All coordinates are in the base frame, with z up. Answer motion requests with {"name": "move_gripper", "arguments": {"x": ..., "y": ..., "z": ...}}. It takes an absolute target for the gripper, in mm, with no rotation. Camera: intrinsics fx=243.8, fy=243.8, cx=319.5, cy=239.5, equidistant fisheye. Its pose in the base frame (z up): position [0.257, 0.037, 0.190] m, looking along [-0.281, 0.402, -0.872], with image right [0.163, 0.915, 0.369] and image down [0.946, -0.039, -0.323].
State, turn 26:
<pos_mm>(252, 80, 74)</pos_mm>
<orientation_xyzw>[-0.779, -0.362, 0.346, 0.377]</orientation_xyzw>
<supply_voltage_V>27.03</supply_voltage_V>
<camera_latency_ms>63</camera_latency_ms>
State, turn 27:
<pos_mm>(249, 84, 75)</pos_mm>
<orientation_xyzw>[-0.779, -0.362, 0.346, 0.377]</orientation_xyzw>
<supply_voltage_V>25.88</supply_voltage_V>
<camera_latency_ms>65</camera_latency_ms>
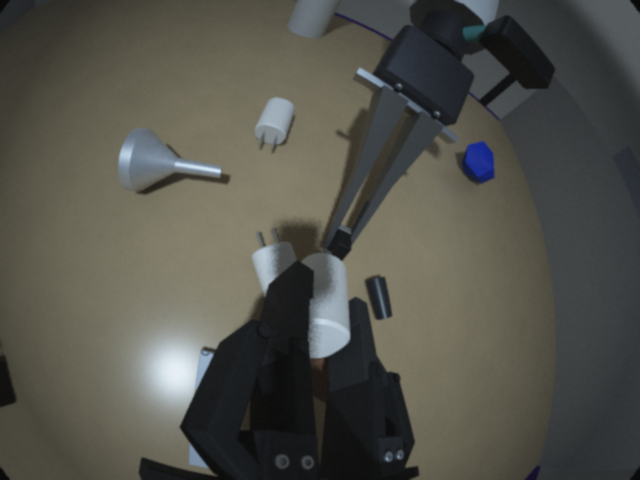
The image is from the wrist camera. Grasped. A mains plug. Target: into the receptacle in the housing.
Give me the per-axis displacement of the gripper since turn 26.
(-3, 4, 1)

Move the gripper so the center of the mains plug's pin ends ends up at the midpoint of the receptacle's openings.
{"name": "move_gripper", "arguments": {"x": 248, "y": 99, "z": 71}}
